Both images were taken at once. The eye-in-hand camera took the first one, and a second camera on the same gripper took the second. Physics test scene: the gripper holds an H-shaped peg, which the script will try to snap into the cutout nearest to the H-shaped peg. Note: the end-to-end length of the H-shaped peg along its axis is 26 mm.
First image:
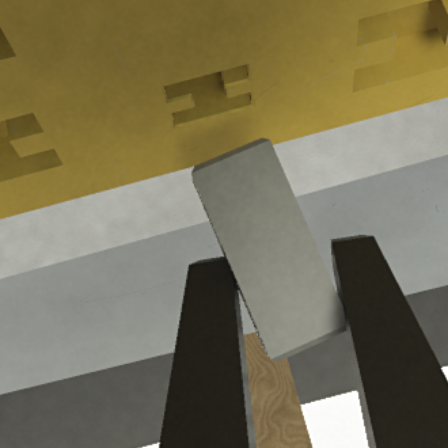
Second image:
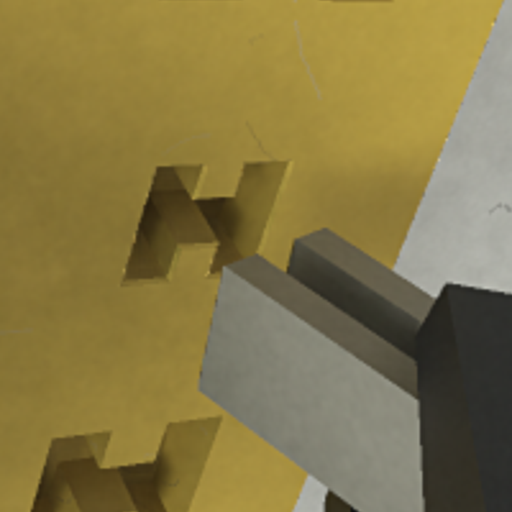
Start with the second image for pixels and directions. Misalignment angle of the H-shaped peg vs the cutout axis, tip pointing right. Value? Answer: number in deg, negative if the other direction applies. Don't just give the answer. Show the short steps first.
Tip at (255, 302)
10 mm back along its center line: (355, 372)
If it were straight, that would be at (313, 399)
The difference has a component of 50.3 px right
At about 14.39 px/mm, that's 50.3 / 14.39 = 3.5 mm
Its rear end leans asin(3.5 / 10) = 20° that way, so its tip points left
Final answer: -20
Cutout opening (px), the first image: (210, 97)
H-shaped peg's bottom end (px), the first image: (227, 156)
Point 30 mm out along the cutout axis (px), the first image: (271, 307)
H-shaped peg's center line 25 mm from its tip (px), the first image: (304, 335)
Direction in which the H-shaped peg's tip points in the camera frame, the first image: [-0.40, -0.91, 0.10]
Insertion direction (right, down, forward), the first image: [-0.27, -0.86, 0.44]
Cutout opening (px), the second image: (207, 223)
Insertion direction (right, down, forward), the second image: [-0.45, -0.61, 0.65]
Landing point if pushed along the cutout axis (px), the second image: (208, 223)
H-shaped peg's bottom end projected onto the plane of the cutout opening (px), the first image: (210, 97)
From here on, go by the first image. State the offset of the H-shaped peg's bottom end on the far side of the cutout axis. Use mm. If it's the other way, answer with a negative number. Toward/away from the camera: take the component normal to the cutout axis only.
0.1
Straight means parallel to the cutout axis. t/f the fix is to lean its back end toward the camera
true
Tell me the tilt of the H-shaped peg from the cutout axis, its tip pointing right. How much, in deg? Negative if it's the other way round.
-7
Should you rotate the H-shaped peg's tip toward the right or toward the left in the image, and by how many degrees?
Toward the right, 7°
